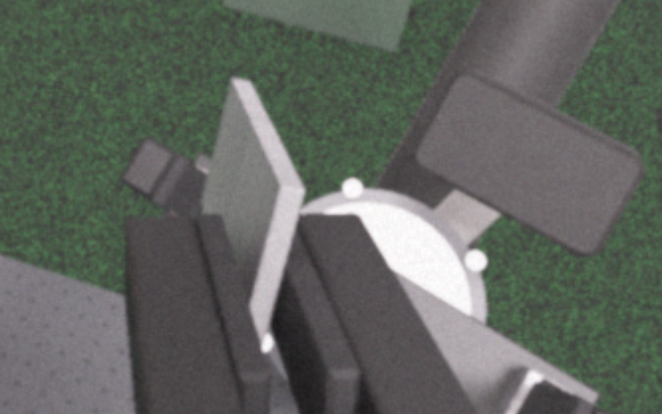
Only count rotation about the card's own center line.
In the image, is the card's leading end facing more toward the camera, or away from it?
away

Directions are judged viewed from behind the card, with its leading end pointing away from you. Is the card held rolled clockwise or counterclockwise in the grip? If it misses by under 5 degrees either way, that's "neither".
clockwise

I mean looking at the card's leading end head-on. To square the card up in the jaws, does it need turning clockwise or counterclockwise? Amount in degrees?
clockwise, 13 degrees

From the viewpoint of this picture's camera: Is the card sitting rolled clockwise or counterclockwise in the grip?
clockwise
